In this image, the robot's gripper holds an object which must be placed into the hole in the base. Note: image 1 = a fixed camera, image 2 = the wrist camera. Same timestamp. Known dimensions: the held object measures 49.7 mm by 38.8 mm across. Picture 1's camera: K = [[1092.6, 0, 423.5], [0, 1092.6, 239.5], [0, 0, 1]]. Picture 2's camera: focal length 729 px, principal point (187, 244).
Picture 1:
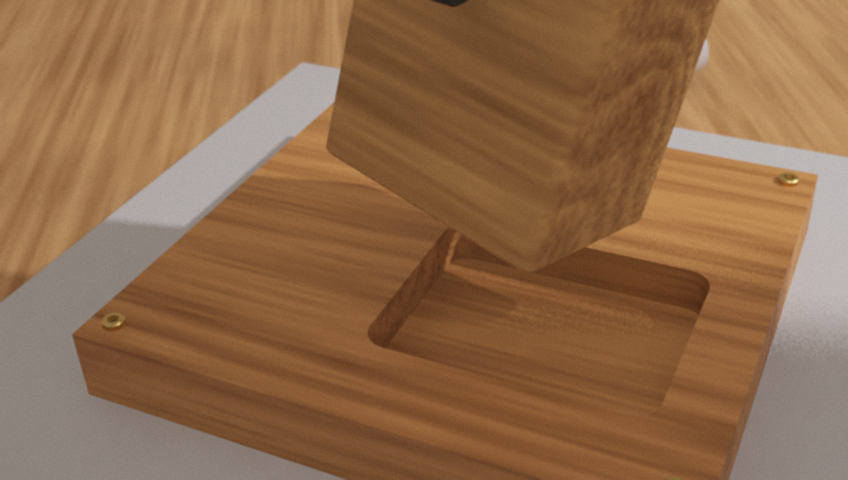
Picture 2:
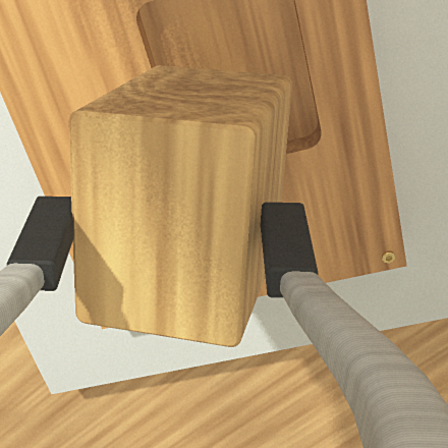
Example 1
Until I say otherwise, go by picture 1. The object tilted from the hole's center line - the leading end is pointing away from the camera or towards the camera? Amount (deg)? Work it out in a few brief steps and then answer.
If it were straight, the object would be seen about 59° from end-on
It's seen about 64° from end-on
Its tail end leans 64 - 59 = 5° away from the camera, so its leading end points towards the camera
Answer: towards, 5°

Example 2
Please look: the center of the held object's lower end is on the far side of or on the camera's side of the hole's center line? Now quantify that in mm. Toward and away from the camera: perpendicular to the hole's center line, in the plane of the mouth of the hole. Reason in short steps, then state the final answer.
Picture 1: leading end at (483, 186), hole at (541, 307)
Picture 2: leading end at (216, 158), hole at (232, 79)
Let g be the gap along the axis, d the offset away from picture 1's camera, and s the offset to the right in picture 1
s ≈ -11.2 mm
In picture 1 it looks 22.4 mm out along the axis: 0.79 g + 0.61 d + 0.02 s = 22.4
In picture 2 it looks -5.6 mm across the axis (right is positive): -0.85 d - 0.53 s = -5.6
Solving: g = 18.2 mm, d = 13.6 mm
Answer: far side, 13.6 mm

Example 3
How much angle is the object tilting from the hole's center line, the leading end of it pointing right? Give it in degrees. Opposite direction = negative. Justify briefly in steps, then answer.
Leading end at (483, 186)
30 mm back along its center line: (524, 37)
If it were straight, that would be at (482, 38)
The difference has a component of 41.7 px right
At about 5.75 px/mm, that's 41.7 / 5.75 = 7.3 mm
Its tail end leans asin(7.3 / 30) = 14° that way, so its leading end points left
Answer: -14

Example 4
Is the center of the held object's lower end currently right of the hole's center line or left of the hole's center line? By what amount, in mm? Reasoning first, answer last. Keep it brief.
Leading end at (483, 186), hole at (541, 307)
Gap along the axis ≈ 18.1 mm
Pushed straight in, it lands at (484, 264)
Its miss has a component of 58.3 px left
Scale that way ≈ 5.21 px/mm
Offset = 58.3 / 5.21 = 11.2 mm
Answer: left, 11.2 mm

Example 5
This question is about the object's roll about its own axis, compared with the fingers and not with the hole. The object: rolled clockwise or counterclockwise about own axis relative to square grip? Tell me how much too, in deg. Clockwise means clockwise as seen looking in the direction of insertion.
clockwise, 1°

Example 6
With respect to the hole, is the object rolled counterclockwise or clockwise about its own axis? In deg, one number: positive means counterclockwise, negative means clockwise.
-16

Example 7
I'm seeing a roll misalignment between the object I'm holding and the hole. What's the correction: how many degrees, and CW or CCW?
16° CCW
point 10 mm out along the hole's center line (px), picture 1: (543, 263)
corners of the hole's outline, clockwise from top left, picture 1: (455, 218), (715, 275), (654, 422), (357, 340)
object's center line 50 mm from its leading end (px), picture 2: (167, 221)
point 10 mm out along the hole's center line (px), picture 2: (232, 90)
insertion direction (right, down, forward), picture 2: [0.04, -0.52, 0.85]
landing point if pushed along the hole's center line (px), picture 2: (216, 133)
